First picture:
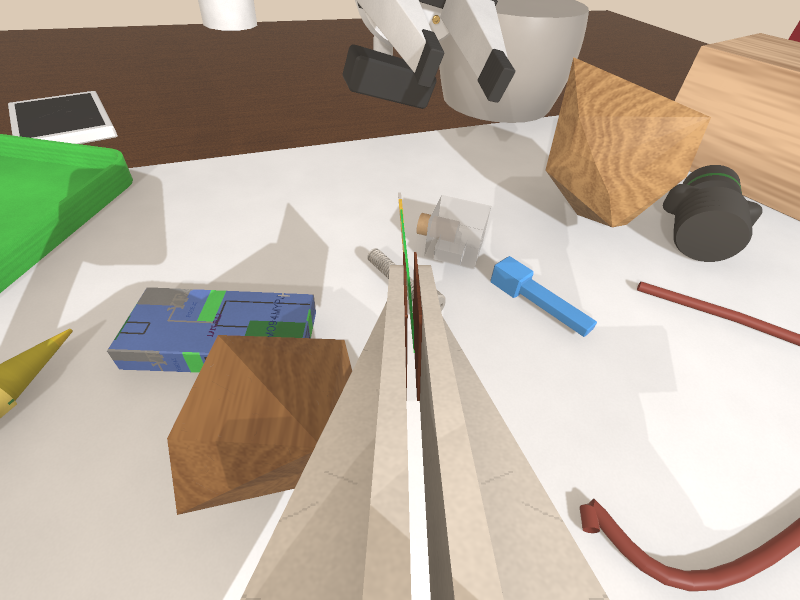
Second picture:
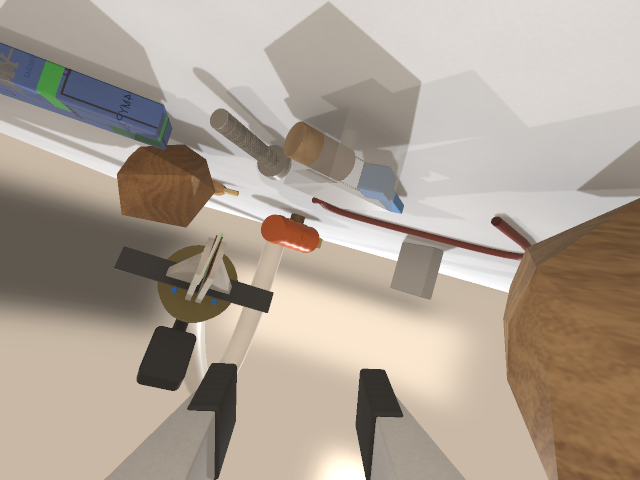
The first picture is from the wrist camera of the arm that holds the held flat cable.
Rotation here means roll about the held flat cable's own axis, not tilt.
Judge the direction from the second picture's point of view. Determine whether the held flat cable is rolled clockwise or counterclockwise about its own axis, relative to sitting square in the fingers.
Clockwise
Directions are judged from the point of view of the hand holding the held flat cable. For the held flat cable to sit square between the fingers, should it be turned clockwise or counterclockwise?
Clockwise
